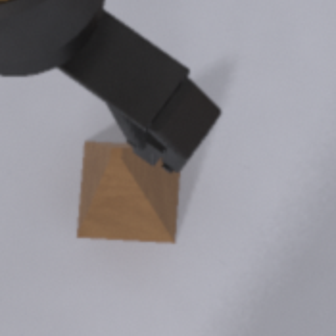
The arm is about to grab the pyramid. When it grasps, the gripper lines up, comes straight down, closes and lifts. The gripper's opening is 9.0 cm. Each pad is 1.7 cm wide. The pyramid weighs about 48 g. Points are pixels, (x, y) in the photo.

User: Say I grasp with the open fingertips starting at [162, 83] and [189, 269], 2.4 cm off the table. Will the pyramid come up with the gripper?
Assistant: No.
